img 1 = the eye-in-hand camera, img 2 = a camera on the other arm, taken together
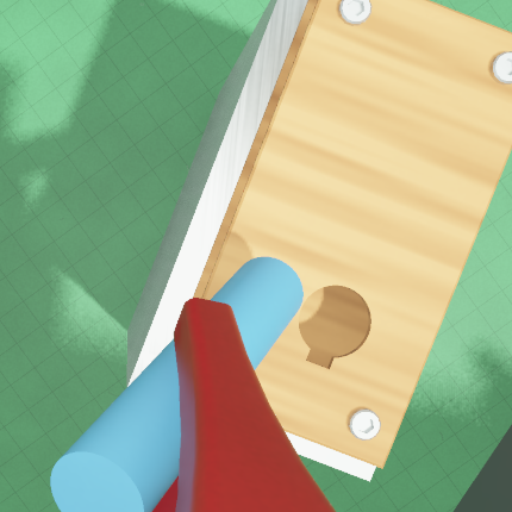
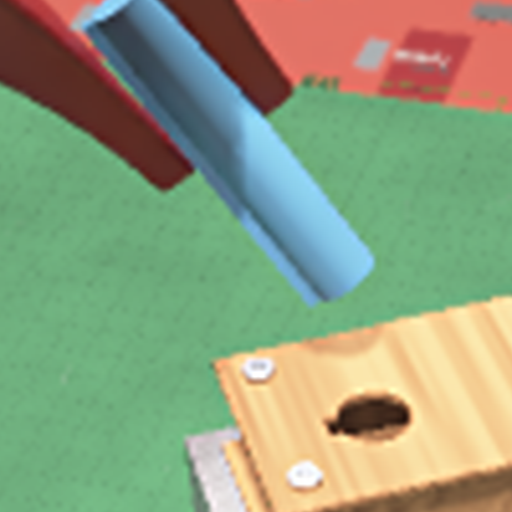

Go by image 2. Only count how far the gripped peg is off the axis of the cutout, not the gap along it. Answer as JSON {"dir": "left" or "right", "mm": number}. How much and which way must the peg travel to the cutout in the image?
{"dir": "right", "mm": 3.1}
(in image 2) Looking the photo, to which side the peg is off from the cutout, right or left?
Left
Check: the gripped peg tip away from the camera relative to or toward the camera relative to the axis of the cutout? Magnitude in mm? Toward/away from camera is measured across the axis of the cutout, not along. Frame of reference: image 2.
13.2 mm away
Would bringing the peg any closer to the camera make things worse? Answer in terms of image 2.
No
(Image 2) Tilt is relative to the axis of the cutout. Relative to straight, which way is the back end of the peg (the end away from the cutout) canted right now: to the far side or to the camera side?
Far side
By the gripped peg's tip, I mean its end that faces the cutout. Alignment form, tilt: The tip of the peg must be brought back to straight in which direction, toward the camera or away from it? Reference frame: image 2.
The tip must be brought back 10° away from the camera.
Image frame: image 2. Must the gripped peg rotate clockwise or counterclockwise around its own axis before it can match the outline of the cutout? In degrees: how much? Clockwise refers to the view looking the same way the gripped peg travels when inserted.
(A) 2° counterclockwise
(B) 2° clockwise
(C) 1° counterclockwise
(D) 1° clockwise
A
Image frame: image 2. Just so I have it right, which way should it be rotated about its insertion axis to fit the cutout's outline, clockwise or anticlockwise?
Anticlockwise
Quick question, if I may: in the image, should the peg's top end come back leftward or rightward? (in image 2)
It should come back 33° rightward.
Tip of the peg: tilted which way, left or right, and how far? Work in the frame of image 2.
33° to the right
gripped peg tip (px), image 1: (268,290)
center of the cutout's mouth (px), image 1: (334,321)
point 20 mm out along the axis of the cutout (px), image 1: (369,332)
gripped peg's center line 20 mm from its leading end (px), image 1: (214,354)
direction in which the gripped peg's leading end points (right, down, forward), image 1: [0.45, -0.39, 0.80]
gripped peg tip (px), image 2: (345,277)
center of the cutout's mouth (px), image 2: (374,416)
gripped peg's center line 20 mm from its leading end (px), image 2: (259,171)
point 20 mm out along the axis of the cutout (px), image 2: (369,304)
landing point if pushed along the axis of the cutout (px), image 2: (349,359)
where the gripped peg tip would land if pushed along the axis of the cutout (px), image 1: (253,286)
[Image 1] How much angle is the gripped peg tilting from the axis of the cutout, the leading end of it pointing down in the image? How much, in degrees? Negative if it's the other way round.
-21
